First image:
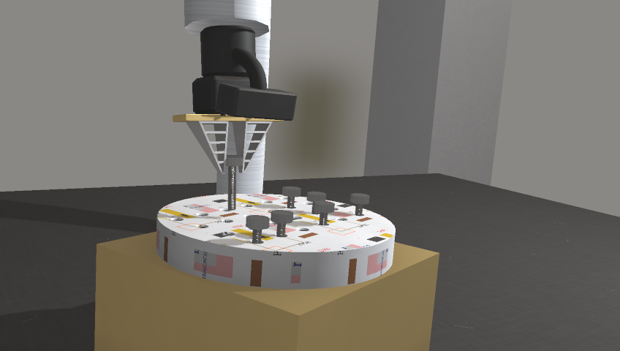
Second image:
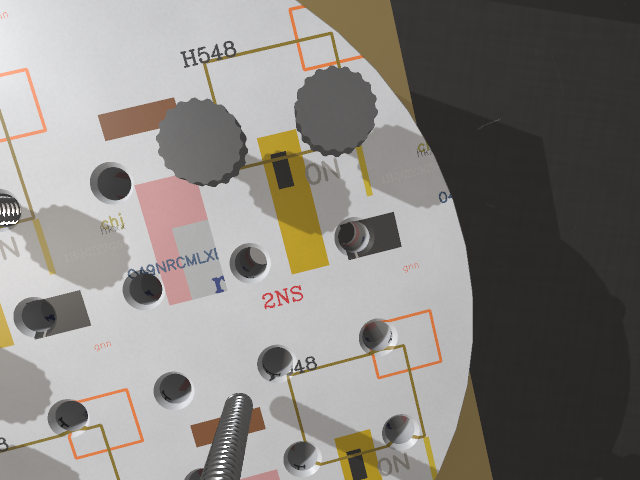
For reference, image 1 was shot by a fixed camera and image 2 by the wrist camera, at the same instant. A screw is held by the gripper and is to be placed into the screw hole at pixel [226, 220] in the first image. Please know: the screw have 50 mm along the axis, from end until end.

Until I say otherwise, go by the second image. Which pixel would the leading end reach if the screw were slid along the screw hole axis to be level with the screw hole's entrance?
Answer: [244, 389]

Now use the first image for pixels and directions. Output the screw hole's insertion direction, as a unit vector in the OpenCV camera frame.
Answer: [-0.07, 0.98, 0.16]

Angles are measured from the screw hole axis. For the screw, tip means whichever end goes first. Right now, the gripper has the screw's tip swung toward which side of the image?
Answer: Right

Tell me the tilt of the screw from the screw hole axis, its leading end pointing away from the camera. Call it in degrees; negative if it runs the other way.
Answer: 0

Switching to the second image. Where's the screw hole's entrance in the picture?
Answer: [277, 364]

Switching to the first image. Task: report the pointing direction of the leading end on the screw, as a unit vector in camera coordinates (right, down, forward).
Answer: [-0.03, 0.98, 0.17]

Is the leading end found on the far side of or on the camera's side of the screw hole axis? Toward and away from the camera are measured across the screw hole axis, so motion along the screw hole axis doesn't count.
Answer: Far side

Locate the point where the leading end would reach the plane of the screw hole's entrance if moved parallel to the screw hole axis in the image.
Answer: [231, 218]

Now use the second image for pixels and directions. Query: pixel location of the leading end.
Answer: [239, 405]

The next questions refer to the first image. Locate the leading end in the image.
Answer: [231, 209]

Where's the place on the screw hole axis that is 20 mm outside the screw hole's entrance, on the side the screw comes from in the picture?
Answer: [227, 199]

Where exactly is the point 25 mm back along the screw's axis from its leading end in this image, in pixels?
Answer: [232, 183]

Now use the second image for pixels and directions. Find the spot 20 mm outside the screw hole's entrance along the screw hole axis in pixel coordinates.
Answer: [270, 400]

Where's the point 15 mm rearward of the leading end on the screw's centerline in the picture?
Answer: [229, 443]

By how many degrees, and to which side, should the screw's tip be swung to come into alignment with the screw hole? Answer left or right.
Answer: 3 degrees, right

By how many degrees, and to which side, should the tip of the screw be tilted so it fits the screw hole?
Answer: 3° to the right
